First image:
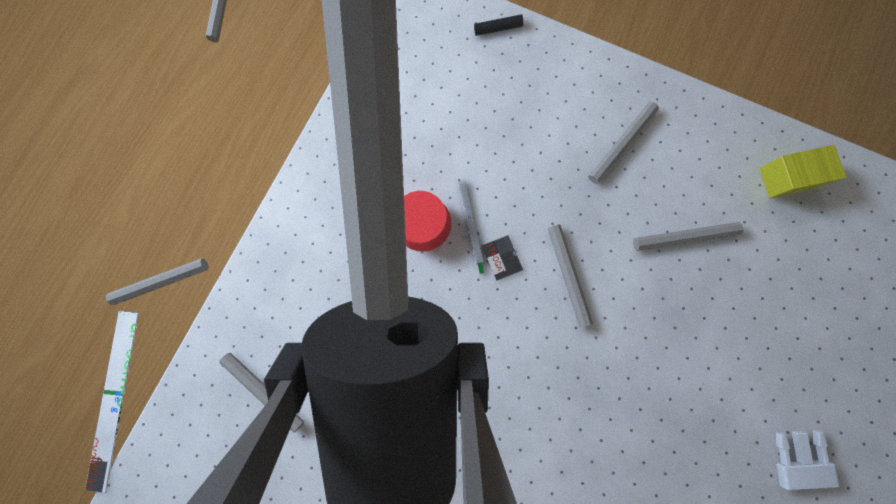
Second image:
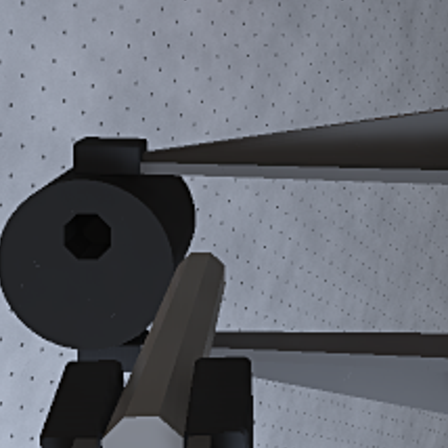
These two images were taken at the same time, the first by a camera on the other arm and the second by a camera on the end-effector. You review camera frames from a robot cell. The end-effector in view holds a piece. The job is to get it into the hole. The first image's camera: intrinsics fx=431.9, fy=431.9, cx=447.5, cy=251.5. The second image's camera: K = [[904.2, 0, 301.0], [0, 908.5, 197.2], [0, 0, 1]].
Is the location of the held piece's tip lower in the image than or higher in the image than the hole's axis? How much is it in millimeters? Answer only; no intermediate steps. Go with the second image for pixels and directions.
lower, 2 mm
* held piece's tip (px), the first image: (381, 305)
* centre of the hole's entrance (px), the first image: (407, 333)
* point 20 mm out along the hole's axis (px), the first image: (405, 270)
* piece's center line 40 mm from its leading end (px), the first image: (366, 87)
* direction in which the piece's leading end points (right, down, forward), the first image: [0.00, 0.92, 0.40]
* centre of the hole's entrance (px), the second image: (87, 236)
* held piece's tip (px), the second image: (201, 275)
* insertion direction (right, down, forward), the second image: [-0.02, -0.19, 0.98]
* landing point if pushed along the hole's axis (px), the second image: (211, 245)
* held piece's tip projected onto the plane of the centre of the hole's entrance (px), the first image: (389, 412)
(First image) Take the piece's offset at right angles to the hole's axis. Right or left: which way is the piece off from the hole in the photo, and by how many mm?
Left, 6 mm
